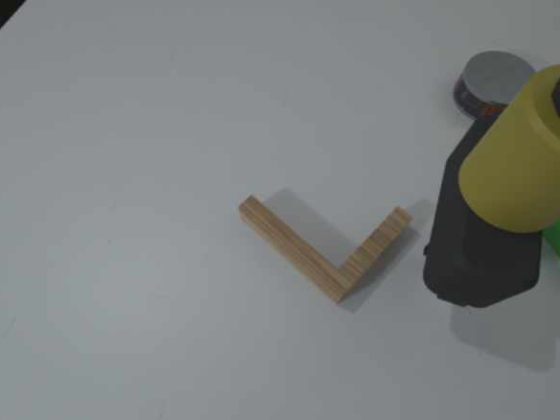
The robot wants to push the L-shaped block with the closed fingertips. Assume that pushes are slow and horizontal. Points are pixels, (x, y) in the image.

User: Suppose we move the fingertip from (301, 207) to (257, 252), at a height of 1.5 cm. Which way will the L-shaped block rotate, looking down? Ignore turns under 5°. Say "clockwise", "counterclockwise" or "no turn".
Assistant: counterclockwise
